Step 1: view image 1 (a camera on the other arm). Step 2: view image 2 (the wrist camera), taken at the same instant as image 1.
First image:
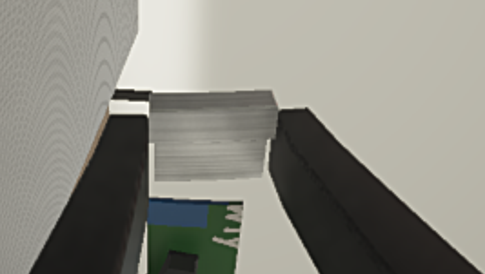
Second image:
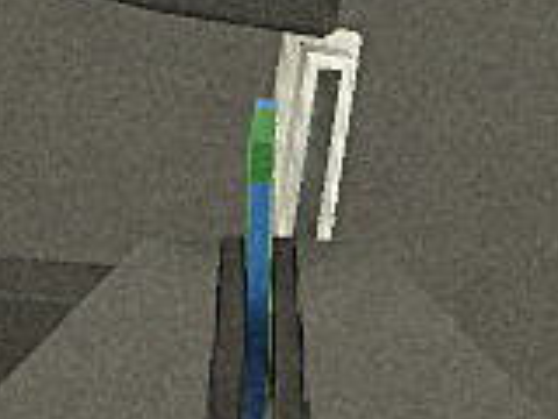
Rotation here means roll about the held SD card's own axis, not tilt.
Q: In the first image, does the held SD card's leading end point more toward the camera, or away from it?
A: toward
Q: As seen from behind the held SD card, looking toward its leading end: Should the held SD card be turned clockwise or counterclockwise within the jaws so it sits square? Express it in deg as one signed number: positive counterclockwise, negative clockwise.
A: +2
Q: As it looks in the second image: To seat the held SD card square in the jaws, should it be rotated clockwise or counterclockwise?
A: counterclockwise
